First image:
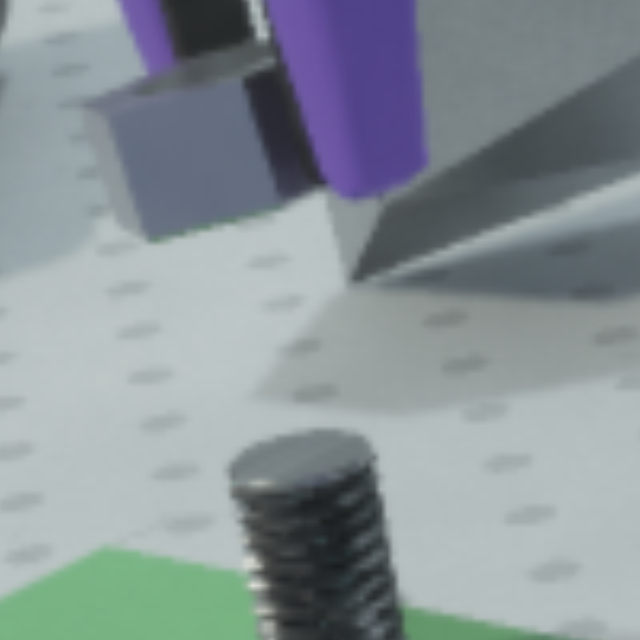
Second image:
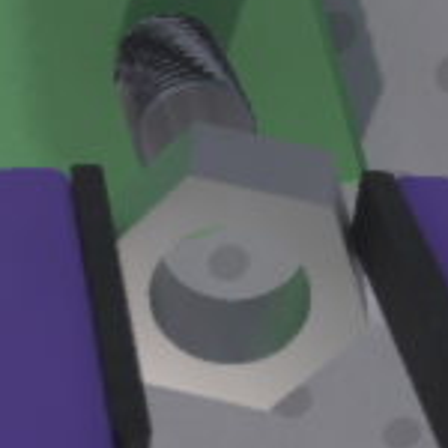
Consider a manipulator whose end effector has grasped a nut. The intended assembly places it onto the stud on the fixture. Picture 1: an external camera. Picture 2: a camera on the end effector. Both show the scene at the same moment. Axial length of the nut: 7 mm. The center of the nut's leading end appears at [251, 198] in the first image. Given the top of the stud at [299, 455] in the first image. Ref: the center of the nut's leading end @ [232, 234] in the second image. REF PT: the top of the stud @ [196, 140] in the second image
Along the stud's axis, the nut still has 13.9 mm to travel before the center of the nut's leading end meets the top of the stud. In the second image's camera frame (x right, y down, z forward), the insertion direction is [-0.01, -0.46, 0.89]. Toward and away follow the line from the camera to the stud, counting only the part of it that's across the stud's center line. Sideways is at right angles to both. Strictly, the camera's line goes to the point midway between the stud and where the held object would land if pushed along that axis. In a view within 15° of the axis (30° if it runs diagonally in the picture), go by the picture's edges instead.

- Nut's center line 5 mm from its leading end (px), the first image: [221, 103]
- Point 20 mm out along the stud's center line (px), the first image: [231, 82]
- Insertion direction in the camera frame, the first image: [0.14, 0.89, 0.43]
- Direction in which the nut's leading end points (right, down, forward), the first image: [0.29, 0.91, 0.31]
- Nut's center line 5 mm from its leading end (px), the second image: [230, 280]
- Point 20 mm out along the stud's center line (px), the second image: [250, 282]
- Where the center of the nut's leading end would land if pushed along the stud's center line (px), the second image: [196, 141]
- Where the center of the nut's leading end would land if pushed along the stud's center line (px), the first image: [298, 455]

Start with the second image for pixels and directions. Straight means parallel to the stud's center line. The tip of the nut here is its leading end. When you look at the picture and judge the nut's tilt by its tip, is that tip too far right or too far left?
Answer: The tip is too far right.
